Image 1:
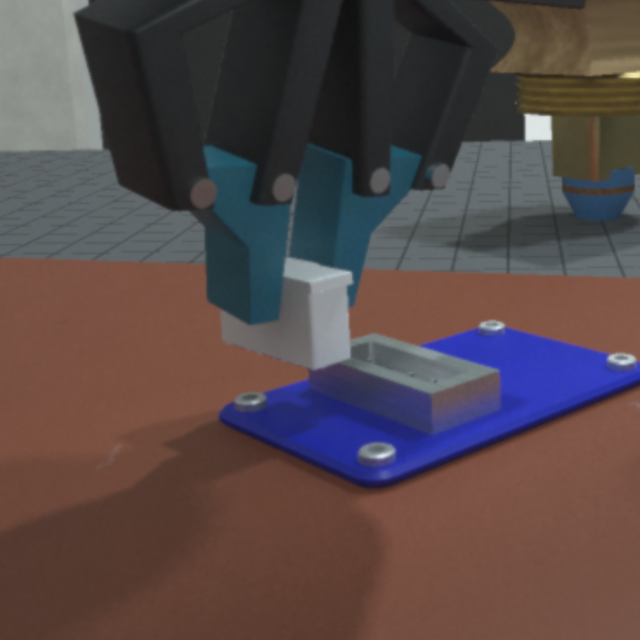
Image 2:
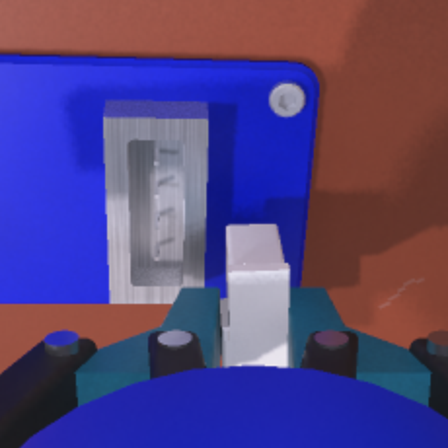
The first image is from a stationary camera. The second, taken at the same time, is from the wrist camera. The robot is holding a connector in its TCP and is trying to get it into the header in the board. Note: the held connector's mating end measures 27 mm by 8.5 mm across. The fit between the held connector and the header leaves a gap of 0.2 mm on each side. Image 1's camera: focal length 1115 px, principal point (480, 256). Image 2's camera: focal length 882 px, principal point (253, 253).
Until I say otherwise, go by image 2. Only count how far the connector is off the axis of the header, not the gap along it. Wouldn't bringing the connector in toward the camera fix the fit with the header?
Yes

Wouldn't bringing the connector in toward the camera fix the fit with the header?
Yes
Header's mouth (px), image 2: (156, 216)
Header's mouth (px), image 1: (400, 360)
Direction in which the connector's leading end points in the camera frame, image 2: [-0.08, -0.52, 0.85]
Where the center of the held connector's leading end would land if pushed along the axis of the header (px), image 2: (250, 282)
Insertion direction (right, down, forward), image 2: [-0.08, -0.52, 0.85]
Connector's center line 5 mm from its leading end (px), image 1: (283, 323)
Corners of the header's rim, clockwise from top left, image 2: (127, 139), (184, 140), (182, 286), (130, 286)

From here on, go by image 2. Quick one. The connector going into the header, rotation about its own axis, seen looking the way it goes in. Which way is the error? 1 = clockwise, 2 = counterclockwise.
2

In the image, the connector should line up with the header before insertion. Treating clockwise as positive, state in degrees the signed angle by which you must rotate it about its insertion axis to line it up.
+3°
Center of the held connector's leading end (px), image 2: (251, 292)
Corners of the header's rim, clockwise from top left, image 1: (334, 351), (371, 340), (470, 371), (432, 383)

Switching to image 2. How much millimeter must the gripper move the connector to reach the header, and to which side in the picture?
15.1 mm to the left

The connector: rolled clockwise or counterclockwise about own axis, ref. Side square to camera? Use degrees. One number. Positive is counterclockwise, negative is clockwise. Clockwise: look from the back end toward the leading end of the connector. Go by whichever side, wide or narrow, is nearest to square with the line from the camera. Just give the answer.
-6
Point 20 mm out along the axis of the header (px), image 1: (395, 253)
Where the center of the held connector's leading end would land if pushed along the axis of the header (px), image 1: (285, 367)
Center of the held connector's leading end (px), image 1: (284, 350)
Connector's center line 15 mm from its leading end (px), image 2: (258, 346)
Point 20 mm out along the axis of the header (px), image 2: (154, 283)
